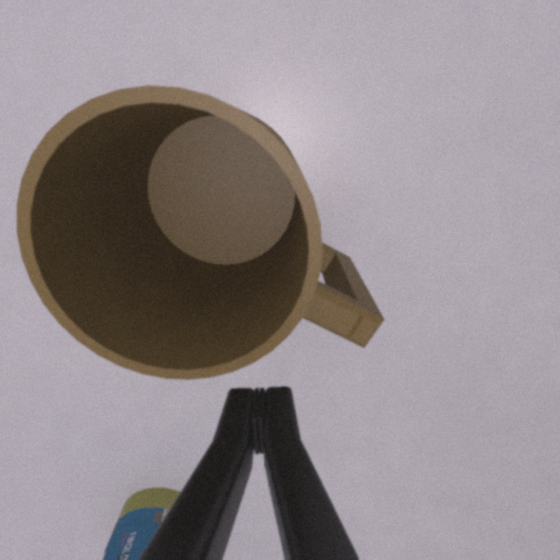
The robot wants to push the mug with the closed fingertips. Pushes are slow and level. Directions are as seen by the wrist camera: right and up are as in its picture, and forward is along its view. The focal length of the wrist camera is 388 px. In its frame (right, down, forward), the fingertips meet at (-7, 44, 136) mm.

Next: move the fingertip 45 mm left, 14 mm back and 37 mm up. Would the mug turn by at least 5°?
Yes.
